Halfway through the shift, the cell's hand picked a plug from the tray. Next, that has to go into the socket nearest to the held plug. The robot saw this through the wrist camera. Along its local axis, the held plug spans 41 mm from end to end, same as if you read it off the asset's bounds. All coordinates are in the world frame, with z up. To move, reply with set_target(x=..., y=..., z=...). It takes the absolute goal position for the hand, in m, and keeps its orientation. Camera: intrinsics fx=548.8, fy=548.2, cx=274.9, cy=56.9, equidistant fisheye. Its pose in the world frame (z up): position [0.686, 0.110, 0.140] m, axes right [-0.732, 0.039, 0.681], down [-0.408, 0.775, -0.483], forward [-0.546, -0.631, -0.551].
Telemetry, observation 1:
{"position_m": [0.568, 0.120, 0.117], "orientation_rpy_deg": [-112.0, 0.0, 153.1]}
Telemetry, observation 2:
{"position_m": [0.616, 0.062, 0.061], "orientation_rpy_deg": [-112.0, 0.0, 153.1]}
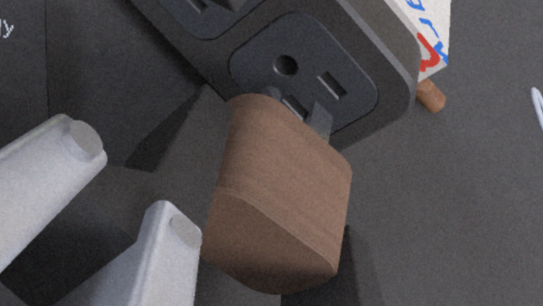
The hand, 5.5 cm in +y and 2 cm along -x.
set_target(x=0.596, y=0.117, z=0.061)

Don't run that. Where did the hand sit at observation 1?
[0.568, 0.120, 0.117]
